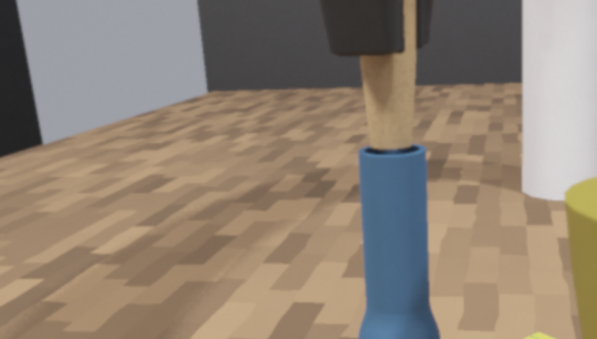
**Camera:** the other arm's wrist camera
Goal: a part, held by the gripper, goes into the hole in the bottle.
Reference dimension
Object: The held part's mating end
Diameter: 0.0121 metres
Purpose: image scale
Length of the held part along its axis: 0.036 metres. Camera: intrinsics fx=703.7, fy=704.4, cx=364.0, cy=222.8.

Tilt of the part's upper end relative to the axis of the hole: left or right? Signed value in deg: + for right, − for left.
0.0
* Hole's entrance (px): (392, 149)
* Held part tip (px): (391, 145)
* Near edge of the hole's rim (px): (392, 155)
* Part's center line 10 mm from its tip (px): (389, 100)
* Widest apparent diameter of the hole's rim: 56 px
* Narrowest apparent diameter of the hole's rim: 11 px
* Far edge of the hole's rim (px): (391, 144)
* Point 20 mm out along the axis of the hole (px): (388, 59)
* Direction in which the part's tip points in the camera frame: [0.05, 0.95, 0.29]
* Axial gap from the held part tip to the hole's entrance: 1.1 mm
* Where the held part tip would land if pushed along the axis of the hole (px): (391, 149)
